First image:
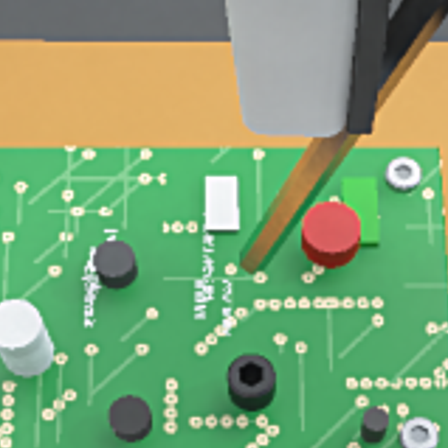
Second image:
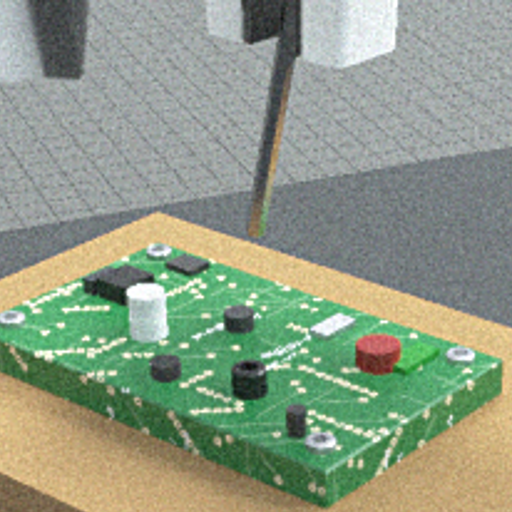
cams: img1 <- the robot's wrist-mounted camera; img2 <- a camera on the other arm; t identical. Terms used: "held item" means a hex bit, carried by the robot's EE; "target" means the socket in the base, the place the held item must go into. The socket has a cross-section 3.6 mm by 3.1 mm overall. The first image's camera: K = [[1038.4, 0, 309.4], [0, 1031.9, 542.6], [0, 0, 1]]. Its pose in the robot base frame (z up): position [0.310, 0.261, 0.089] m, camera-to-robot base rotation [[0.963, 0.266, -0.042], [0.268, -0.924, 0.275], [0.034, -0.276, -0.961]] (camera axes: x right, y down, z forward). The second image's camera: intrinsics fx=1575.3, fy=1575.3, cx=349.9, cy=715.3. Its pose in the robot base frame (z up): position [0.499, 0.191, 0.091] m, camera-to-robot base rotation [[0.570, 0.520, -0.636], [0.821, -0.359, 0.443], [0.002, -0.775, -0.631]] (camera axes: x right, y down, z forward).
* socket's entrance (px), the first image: [251, 374]
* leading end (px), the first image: [251, 262]
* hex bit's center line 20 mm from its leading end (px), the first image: [319, 162]
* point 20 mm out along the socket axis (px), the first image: [247, 292]
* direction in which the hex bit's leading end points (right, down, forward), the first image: [-0.34, 0.18, 0.92]
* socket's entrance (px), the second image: [248, 366]
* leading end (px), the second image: [254, 232]
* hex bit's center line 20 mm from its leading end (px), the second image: [273, 122]
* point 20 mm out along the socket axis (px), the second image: [244, 250]
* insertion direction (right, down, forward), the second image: [0.00, 0.78, 0.63]
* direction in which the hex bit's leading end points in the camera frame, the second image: [-0.19, 0.57, 0.80]
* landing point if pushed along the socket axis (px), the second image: [259, 362]
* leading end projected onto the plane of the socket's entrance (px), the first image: [255, 358]

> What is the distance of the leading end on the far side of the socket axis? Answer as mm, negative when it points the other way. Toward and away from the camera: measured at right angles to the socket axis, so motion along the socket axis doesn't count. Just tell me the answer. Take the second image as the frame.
1

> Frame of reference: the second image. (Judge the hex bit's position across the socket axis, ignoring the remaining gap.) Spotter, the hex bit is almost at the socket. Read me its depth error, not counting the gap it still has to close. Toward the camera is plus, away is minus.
-1 mm

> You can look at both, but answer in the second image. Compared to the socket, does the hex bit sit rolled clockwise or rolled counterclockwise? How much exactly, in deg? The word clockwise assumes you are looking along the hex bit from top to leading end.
Unclear from this view: probably between 12° clockwise and 17° counterclockwise. A closer look or another angle would help.

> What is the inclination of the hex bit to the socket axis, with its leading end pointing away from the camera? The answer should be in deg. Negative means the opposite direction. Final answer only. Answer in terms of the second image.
16

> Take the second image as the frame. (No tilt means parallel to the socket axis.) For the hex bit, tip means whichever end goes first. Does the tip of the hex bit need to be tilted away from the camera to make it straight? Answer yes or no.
no

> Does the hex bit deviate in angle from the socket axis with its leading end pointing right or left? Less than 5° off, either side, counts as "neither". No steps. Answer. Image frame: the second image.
left

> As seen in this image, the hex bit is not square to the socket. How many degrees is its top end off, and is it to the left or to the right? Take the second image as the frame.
10 degrees, to the right
